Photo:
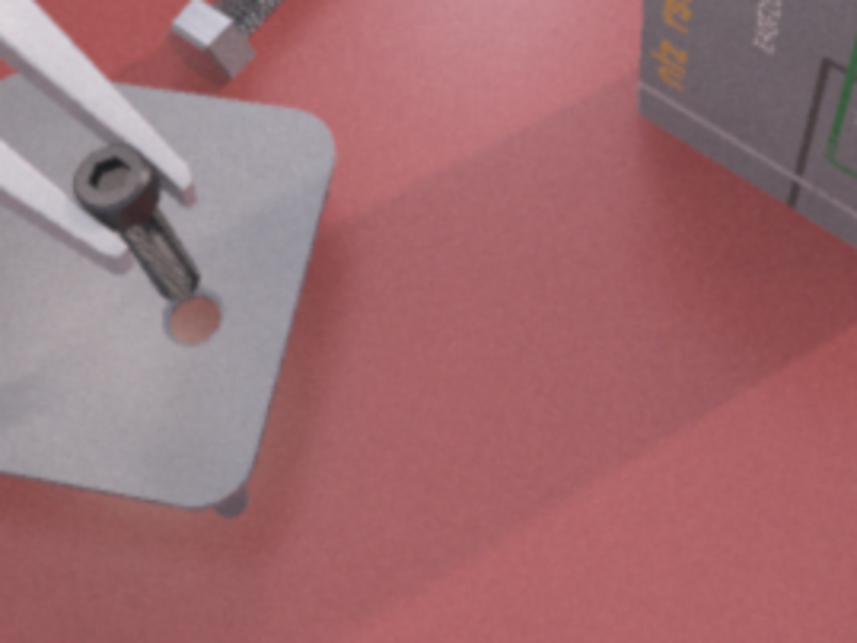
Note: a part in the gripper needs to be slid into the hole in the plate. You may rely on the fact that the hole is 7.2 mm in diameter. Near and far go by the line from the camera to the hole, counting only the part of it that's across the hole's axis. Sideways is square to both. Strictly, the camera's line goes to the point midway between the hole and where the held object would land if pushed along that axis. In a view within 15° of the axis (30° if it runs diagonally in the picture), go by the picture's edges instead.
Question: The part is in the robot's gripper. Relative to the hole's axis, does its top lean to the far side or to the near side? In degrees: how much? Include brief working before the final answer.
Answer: If it were straight, the part would be seen about 27° from end-on
It's seen about 34° from end-on
Its top leans 34 - 27 = 7° to the far side, so its bottom points to the near side
Answer: far side, 7°
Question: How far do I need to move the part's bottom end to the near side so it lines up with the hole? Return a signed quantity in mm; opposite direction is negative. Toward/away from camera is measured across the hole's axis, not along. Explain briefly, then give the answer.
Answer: Bottom at (179, 282), hole at (193, 316)
Gap along the axis ≈ 9.1 mm
Pushed straight in, it lands at (193, 309)
Its miss has a component of 5.8 px to the far side
Scale that way ≈ 6.71 px/mm
Offset = 5.8 / 6.71 = 0.9 mm
Answer: 0.9
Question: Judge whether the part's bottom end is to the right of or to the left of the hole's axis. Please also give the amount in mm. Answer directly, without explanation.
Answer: right, 0.5 mm
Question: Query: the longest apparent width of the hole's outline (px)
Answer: 54 px
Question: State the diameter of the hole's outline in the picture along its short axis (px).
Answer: 48 px
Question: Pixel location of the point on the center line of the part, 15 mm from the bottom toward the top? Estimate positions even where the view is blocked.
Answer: (141, 224)
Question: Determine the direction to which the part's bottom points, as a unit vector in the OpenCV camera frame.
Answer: [0.19, 0.55, 0.81]
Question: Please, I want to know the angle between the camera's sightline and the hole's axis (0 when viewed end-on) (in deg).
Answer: 26°
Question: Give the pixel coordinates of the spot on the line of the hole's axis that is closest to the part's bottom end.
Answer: (178, 289)
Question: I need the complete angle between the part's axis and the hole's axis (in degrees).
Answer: 7°
